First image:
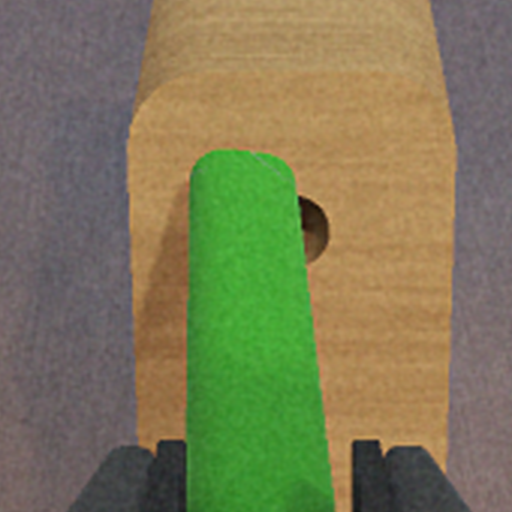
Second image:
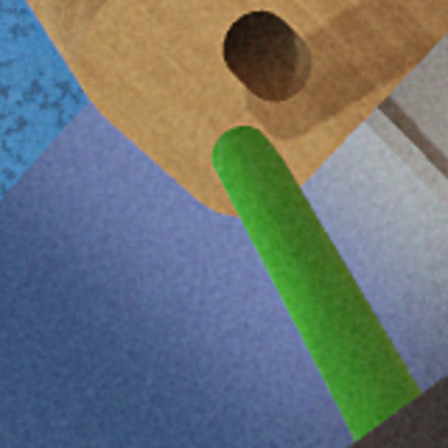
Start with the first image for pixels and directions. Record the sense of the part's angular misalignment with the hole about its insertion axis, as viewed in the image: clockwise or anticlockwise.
clockwise
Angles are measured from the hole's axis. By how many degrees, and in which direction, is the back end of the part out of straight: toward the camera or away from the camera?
3°, toward the camera
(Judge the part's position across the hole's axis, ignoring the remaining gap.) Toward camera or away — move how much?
6.9 mm away from the camera.
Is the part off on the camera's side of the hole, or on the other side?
the camera's side
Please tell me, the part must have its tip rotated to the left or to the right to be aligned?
To the right.
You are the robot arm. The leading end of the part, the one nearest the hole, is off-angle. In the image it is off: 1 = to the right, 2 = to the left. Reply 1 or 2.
2
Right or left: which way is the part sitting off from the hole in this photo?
left
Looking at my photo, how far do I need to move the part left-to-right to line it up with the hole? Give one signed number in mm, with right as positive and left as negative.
+2.3 mm
